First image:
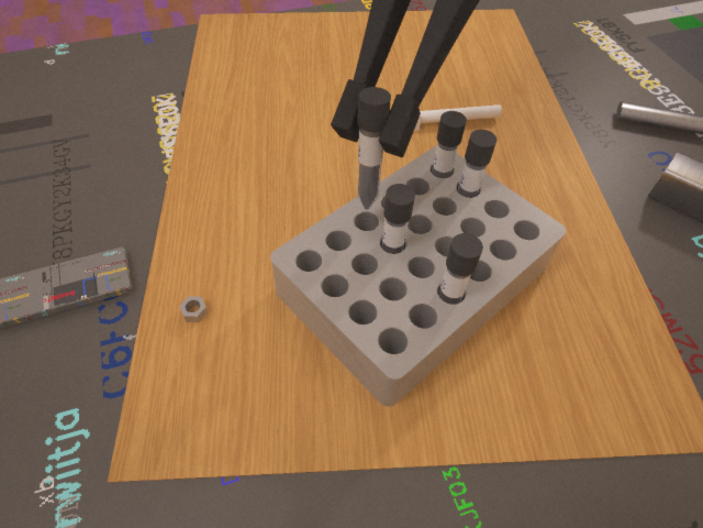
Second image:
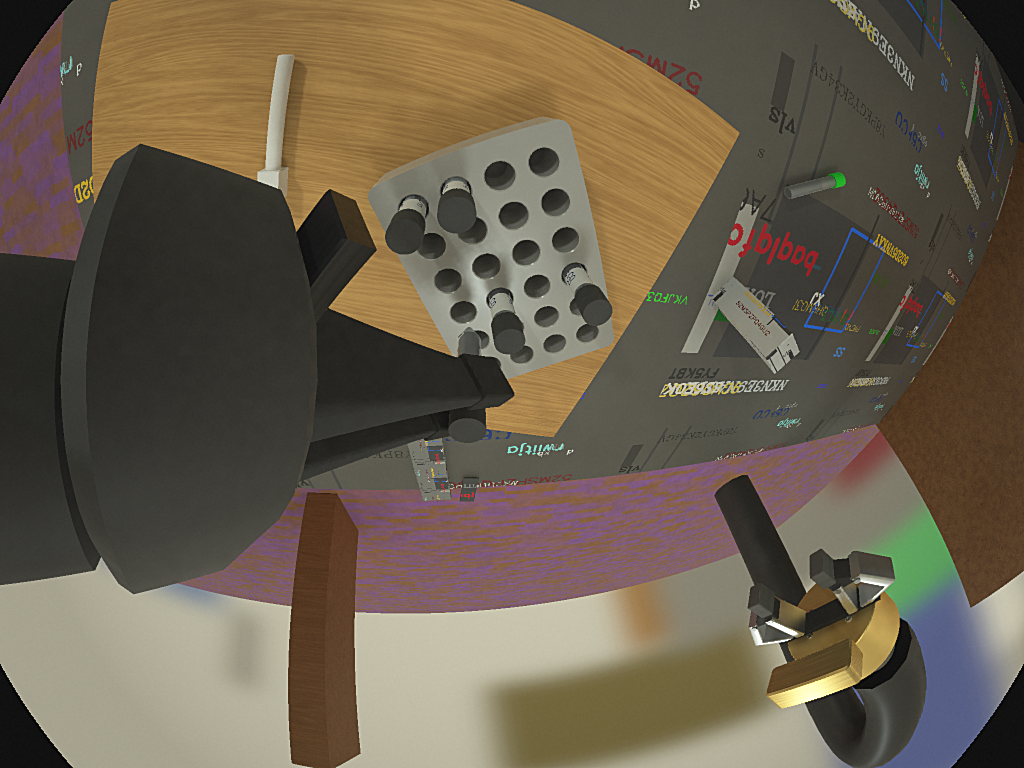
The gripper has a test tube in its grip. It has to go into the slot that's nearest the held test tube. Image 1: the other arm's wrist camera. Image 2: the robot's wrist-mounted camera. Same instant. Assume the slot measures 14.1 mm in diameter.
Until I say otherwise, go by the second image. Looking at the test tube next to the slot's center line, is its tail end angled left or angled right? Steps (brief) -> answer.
Tip at (469, 329)
50 mm back along its center line: (467, 397)
If it were straight, that would be at (475, 399)
The difference has a component of 7.9 px left
At about 2.44 px/mm, that's 7.9 / 2.44 = 3.2 mm
Its tail end leans asin(3.2 / 50) = 4° that way, so its tip points right
So: Left
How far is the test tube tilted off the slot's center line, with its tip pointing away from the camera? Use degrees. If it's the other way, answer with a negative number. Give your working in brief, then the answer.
Tip at (469, 329)
50 mm back along its center line: (467, 397)
If it were straight, that would be at (475, 399)
The difference has a component of 2.6 px closer to the camera
At about 1.7 px/mm, that's 2.6 / 1.7 = 1.5 mm
Its tail end leans asin(1.5 / 50) = 2° that way, so its tip points farther from the camera
So: 2
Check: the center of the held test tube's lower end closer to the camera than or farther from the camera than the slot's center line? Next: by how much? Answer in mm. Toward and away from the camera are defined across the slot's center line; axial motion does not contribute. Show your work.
The second image: tip at (469, 329), slot at (463, 312)
The first image: tip at (366, 208), slot at (366, 220)
Let g be the gap along the axis, d the offset away from the second image's camera, and s the offset to the right in the second image
s ≈ 2.4 mm
In the second image it looks 8.8 mm out along the axis: 0.54 g + 0.84 d - 0.01 s = 8.8
In the first image it looks 6.5 mm out along the axis: 0.66 g - 0.36 d - 0.66 s = 6.5
Solving: g = 13.3 mm, d = 1.9 mm
So: 1.9 mm farther
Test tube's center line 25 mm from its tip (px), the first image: (369, 172)
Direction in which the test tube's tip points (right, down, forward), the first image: [-0.01, 0.65, 0.76]
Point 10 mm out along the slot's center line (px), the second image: (464, 322)
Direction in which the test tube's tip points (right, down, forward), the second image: [-0.08, -0.67, 0.74]
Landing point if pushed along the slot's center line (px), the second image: (468, 315)
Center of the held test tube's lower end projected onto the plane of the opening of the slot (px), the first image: (365, 224)
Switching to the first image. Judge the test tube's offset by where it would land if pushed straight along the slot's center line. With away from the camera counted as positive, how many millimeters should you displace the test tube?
3.0 mm
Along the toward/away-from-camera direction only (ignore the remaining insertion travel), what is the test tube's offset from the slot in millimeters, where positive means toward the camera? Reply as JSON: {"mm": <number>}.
{"mm": 3.0}
